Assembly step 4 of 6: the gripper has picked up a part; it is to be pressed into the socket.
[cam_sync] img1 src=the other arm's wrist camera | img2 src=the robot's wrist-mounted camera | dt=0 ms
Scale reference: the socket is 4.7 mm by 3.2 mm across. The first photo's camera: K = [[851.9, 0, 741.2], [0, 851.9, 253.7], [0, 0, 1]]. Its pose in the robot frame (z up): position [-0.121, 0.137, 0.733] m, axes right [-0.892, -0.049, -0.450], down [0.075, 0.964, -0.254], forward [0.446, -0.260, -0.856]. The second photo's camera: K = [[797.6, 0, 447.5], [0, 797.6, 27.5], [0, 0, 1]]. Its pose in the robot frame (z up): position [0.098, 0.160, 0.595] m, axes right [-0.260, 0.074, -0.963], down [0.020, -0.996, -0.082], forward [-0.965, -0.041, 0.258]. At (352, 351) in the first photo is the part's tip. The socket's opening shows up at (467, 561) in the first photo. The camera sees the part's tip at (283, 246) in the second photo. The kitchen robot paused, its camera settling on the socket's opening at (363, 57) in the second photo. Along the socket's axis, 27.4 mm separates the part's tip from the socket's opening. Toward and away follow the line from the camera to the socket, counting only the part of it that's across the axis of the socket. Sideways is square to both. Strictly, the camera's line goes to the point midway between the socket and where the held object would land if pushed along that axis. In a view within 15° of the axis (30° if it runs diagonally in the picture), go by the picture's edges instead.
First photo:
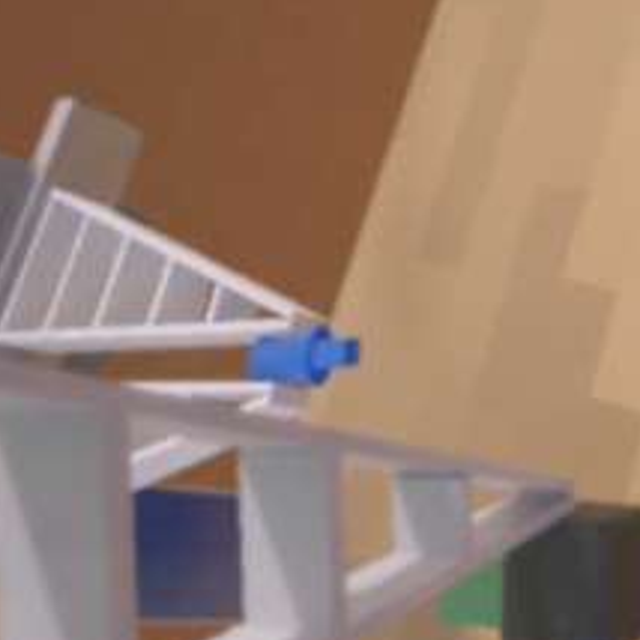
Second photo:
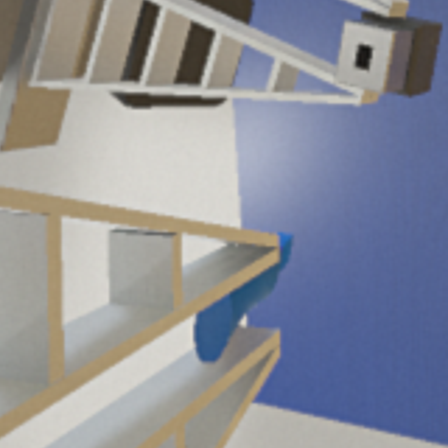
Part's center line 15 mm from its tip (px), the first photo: (303, 357)
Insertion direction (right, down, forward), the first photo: [0.90, -0.07, -0.43]
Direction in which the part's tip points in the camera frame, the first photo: [0.79, -0.13, -0.60]
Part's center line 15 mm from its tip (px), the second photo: (252, 279)
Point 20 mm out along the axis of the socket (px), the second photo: (315, 63)
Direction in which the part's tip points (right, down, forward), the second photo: [0.07, -0.02, 1.00]
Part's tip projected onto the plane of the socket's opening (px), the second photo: (354, 204)
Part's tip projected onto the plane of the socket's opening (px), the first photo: (495, 347)
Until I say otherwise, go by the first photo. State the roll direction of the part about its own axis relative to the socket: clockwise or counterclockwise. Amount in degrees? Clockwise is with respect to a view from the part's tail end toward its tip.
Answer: Hard to tell from this view: probably between 18° clockwise and 13° counterclockwise. A closer look or another angle would help.
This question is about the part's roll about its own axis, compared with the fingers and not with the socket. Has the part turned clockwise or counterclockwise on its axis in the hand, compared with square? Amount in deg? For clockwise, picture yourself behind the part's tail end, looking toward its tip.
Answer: Can't tell exactly from this view: somewhere between 28° clockwise and 3° counterclockwise. I'd look again from closer, or from another side.
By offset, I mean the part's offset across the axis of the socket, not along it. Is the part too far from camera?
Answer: Yes
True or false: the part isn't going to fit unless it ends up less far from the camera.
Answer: True
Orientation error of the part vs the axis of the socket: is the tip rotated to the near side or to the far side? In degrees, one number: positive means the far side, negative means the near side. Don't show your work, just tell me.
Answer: -12
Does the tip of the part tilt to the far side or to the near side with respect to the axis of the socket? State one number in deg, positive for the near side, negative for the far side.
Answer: 12
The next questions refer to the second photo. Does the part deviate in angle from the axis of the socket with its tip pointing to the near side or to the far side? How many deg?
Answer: 12° to the far side
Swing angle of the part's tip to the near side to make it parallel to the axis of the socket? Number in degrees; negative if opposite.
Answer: 12
